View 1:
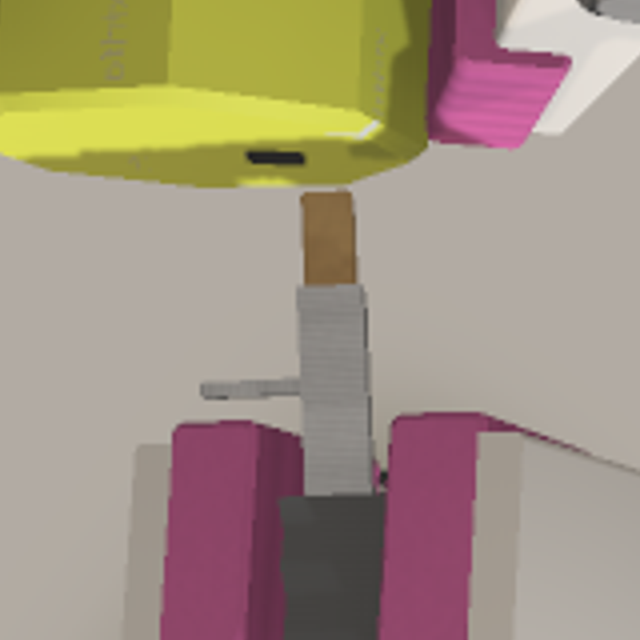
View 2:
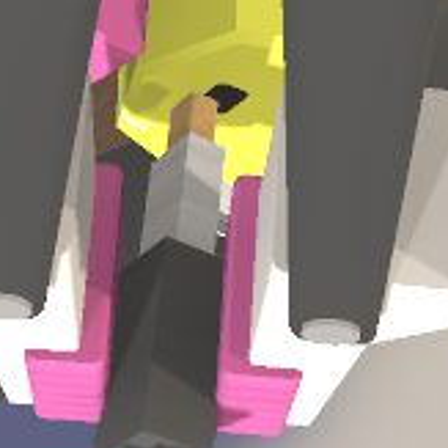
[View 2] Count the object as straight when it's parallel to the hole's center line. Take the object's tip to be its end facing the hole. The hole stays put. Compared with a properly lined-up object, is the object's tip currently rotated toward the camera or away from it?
The tip is rotated 3.1° away from the camera.
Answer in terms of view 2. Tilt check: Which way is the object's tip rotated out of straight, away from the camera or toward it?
The tip is rotated 3.1° away from the camera.
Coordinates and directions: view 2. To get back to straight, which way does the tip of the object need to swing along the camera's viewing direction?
Toward the camera
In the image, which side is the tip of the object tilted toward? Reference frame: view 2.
Right
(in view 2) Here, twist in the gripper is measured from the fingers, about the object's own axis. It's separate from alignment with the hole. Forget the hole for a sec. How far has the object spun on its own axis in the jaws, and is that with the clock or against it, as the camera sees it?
28.7 degrees with the clock
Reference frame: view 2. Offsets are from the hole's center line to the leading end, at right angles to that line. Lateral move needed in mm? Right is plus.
2.9 mm
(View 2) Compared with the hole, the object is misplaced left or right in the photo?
Left
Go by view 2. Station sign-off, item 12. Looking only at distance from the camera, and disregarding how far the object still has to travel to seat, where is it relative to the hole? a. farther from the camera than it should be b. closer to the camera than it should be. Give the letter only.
b
